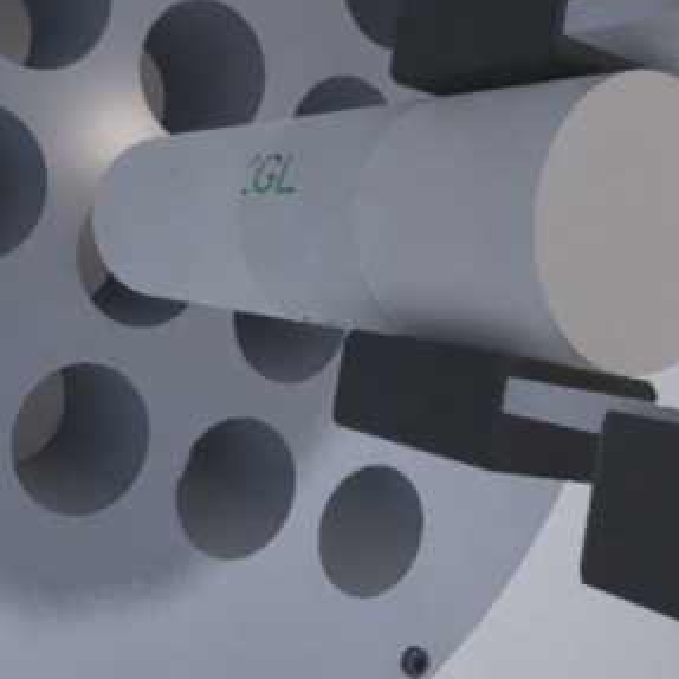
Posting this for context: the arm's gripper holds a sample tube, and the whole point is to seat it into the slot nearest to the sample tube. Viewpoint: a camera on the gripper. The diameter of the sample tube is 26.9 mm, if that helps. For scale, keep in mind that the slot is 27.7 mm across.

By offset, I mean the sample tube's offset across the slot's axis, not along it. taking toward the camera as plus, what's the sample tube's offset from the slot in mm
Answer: +3.4 mm
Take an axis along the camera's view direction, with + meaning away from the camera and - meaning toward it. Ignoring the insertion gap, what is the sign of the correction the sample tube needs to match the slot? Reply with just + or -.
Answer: +
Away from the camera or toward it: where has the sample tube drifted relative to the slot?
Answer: Toward it
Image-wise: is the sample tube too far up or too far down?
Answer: Too far up
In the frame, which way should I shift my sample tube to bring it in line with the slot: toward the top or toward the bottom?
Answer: bottom
